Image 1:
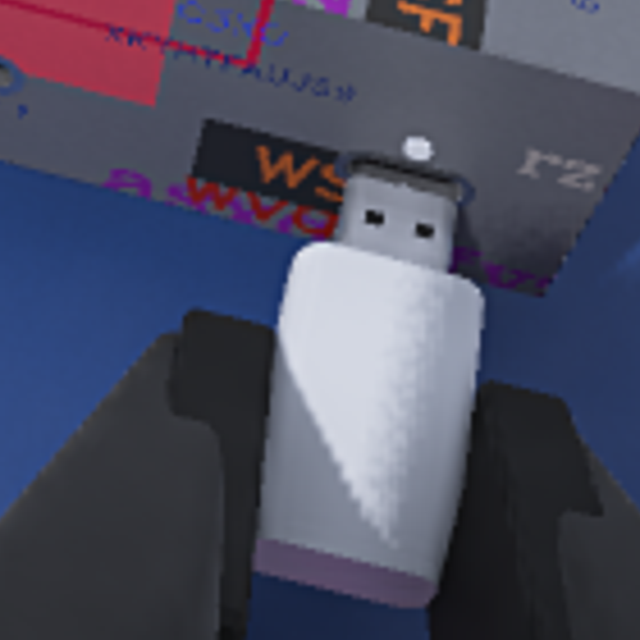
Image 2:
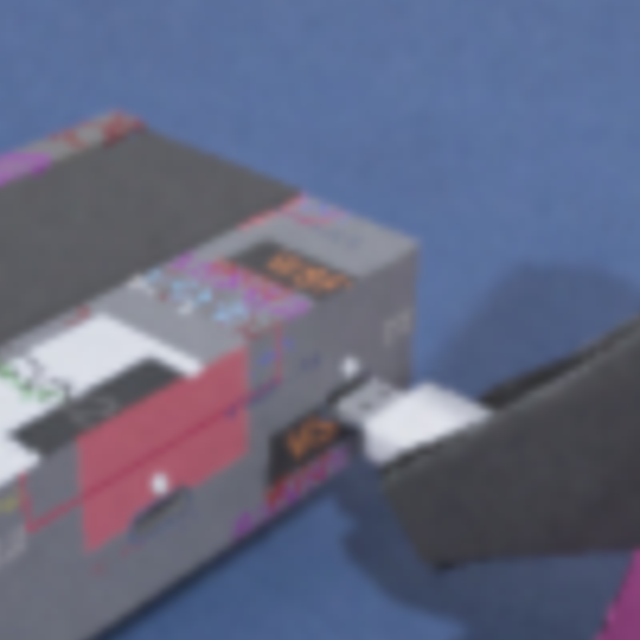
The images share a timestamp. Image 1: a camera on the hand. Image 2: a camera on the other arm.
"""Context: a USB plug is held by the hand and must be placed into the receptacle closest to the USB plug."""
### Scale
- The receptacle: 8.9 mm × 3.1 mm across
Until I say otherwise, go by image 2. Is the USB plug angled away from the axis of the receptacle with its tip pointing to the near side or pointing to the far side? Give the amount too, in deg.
0.1 deg to the far side
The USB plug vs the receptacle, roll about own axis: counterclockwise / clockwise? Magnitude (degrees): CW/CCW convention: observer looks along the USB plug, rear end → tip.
0.0 deg
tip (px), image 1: [402, 193]
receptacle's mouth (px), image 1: [404, 179]
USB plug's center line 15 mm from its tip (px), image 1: [368, 392]
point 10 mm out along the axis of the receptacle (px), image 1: [384, 304]
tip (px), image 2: [354, 398]
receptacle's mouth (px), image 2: [347, 395]
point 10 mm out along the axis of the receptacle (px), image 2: [409, 425]
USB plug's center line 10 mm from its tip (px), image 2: [416, 429]
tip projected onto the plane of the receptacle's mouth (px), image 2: [347, 395]
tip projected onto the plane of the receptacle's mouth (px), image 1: [404, 179]
